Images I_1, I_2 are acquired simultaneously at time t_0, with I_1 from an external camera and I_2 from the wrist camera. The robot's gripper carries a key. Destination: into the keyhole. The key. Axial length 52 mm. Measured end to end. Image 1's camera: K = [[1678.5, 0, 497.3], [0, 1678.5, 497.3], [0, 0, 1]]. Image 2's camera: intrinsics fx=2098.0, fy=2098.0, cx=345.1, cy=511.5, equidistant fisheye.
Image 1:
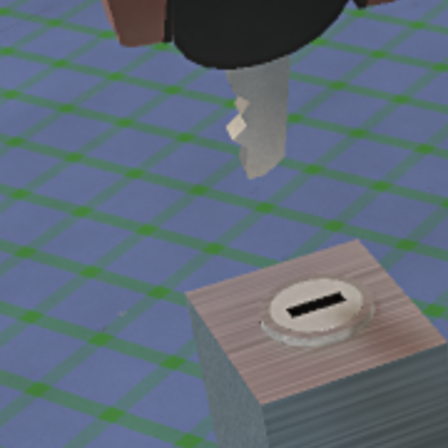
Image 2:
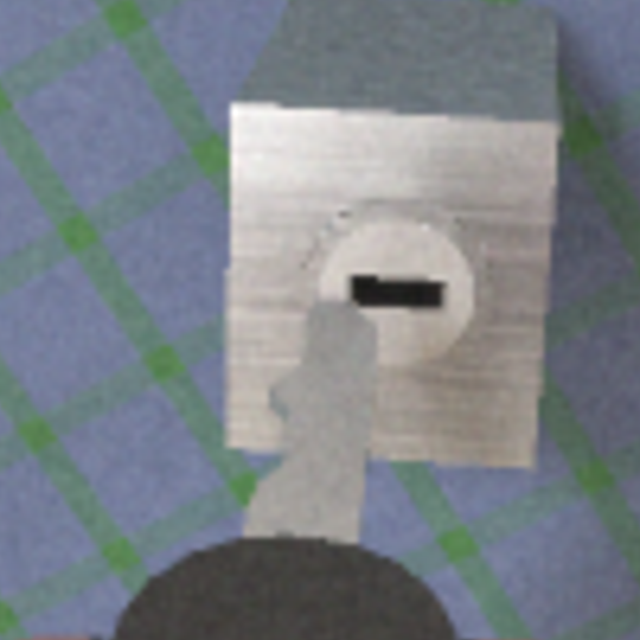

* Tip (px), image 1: (254, 170)
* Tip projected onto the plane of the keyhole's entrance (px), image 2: (352, 228)
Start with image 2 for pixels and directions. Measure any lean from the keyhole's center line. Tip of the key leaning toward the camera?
Yes
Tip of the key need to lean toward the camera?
No
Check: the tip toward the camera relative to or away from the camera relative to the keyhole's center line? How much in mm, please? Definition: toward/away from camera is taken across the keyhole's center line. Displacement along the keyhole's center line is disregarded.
Toward, 5.3 mm
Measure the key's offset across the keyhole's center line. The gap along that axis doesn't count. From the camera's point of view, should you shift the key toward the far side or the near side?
The far side
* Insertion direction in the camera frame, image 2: [0.09, -0.43, 0.90]
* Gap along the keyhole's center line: 22.3 mm
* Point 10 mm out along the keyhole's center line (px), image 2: (390, 329)
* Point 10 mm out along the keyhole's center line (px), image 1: (307, 250)
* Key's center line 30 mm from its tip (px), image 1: (258, 32)
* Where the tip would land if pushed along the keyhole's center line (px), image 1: (275, 295)
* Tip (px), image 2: (330, 308)
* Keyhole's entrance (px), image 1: (316, 305)
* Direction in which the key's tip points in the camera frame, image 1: [-0.15, 0.45, 0.88]
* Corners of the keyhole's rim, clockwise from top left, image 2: (349, 274), (446, 281), (444, 311), (348, 304)
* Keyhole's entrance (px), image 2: (397, 292)
